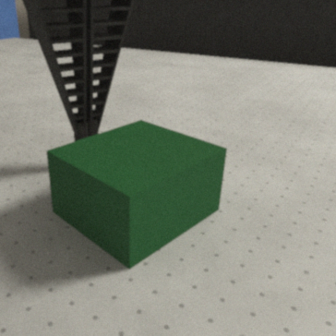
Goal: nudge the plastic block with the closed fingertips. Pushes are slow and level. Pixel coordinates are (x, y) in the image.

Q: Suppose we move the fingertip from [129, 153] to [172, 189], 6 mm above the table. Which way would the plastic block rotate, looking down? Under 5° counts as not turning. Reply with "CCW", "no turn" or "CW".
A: CW
